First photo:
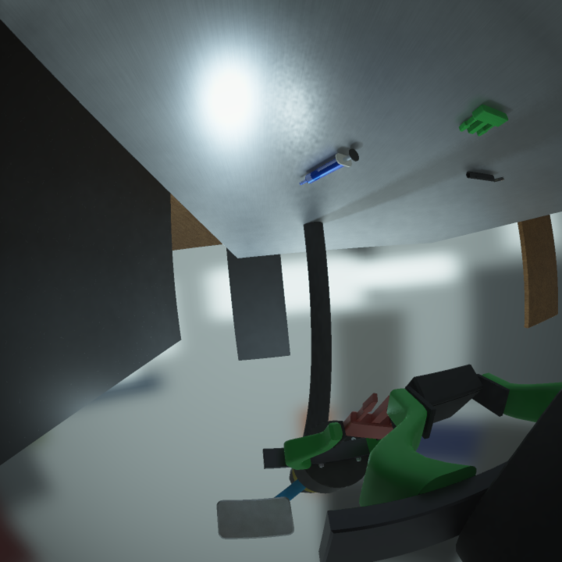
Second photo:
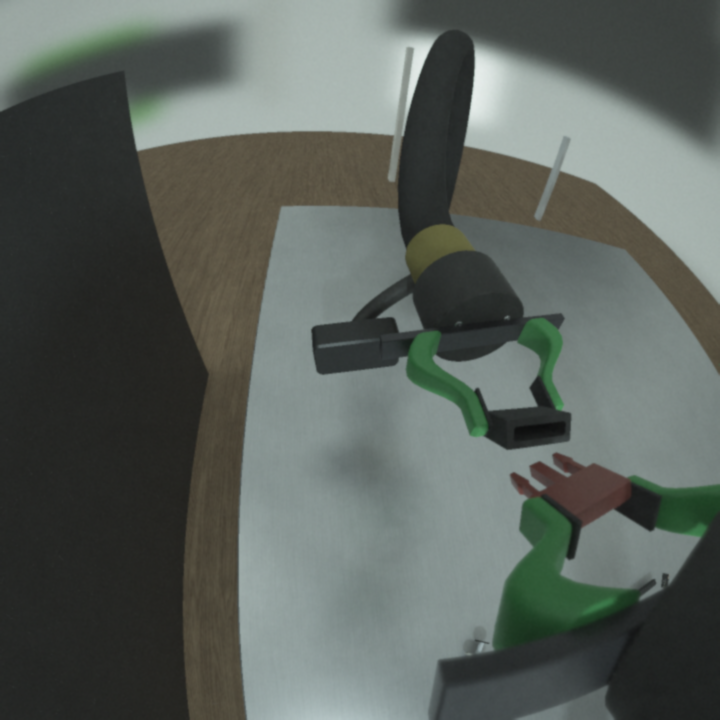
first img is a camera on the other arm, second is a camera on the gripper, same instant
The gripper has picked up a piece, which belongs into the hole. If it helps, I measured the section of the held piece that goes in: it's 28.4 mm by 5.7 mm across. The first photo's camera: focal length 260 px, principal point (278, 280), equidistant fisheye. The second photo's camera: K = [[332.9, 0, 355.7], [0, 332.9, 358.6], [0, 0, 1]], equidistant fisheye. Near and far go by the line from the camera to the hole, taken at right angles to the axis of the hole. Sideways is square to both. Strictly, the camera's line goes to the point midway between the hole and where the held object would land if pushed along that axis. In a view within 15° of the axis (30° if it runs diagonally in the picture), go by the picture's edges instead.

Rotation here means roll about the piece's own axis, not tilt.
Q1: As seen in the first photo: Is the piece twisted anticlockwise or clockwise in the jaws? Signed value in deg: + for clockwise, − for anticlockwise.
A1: +17
